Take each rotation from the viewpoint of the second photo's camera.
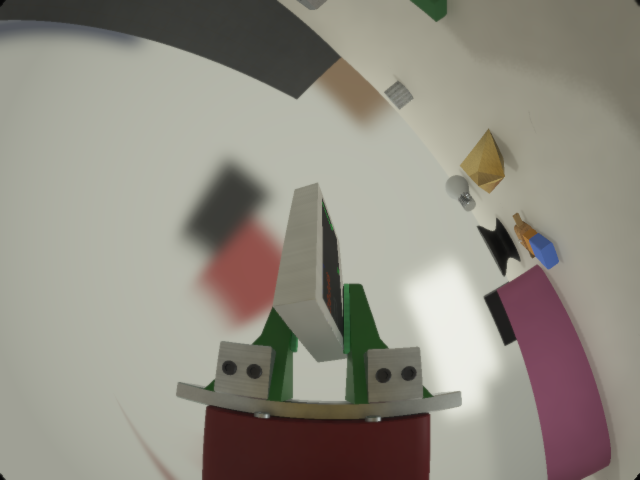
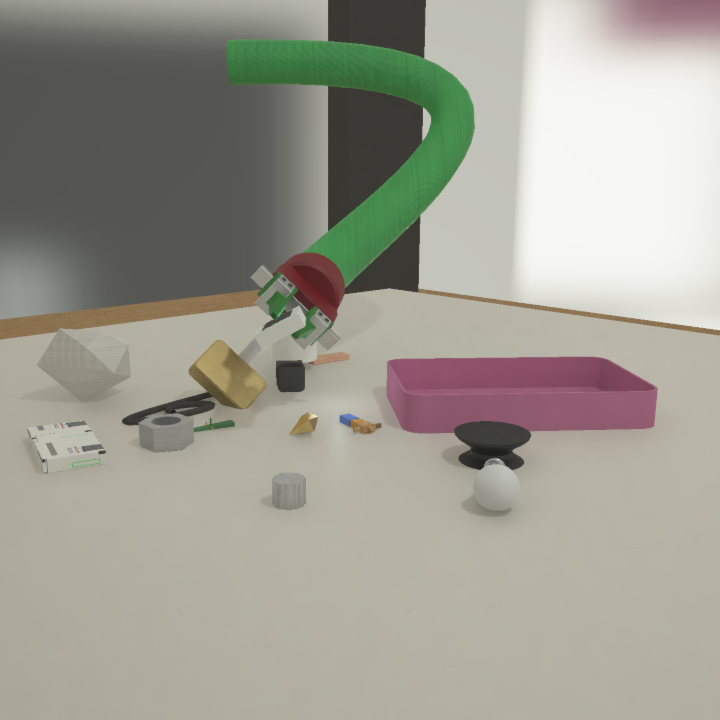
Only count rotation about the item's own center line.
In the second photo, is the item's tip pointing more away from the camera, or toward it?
Toward
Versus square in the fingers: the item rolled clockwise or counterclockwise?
Clockwise
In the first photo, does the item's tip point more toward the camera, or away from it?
Away
